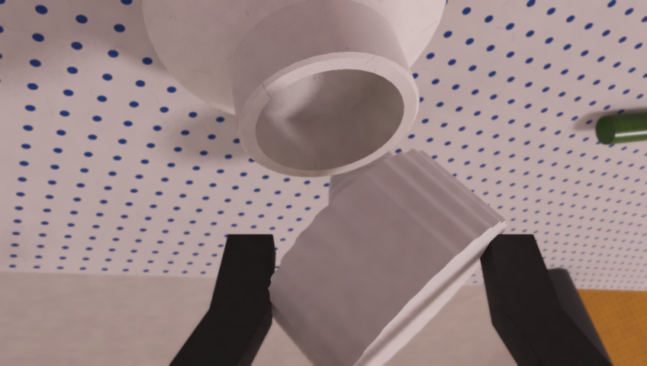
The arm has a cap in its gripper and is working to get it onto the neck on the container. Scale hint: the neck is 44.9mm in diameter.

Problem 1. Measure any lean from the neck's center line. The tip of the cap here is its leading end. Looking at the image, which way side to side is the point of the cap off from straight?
Left
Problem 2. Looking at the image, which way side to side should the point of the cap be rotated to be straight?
Right
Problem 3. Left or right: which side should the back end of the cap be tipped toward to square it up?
Left
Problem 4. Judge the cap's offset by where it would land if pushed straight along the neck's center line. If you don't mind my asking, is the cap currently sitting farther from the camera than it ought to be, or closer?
farther
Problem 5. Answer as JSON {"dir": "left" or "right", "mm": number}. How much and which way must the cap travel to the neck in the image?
{"dir": "right", "mm": 1.8}
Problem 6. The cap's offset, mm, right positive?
-1.8 mm
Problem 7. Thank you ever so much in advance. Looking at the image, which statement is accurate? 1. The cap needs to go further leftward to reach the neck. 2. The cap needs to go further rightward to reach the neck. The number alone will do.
2
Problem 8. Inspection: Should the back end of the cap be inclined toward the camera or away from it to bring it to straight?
The back end should be inclined 8° toward the camera.
